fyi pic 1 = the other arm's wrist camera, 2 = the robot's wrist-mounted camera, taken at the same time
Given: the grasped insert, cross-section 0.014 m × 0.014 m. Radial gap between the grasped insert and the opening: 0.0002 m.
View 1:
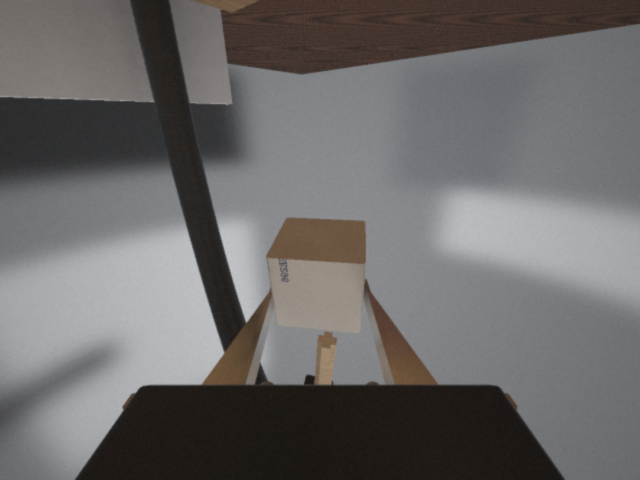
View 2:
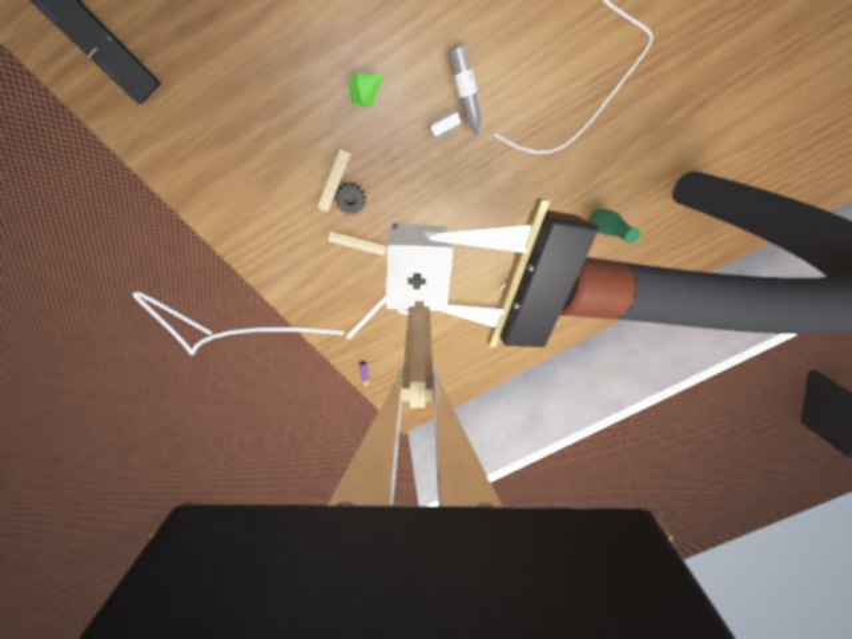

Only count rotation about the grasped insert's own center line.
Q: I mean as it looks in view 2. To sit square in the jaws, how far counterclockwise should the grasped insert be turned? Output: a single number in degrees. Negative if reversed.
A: 0.0
